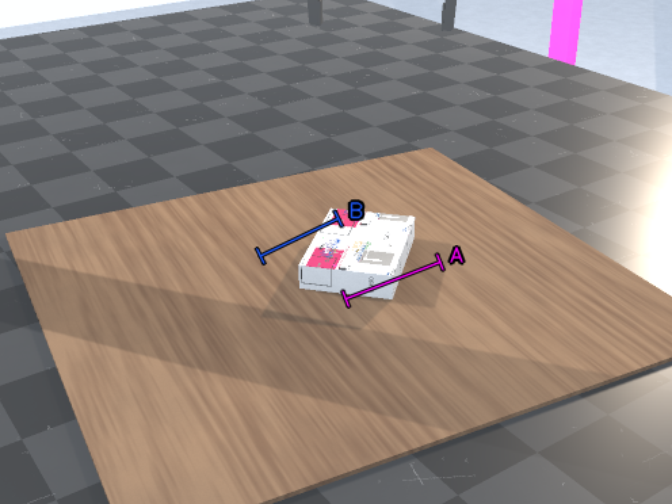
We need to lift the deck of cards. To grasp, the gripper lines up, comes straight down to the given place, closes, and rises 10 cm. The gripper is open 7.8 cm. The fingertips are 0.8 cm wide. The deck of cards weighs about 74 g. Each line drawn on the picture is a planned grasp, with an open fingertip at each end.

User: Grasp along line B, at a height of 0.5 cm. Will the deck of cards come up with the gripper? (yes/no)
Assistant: no
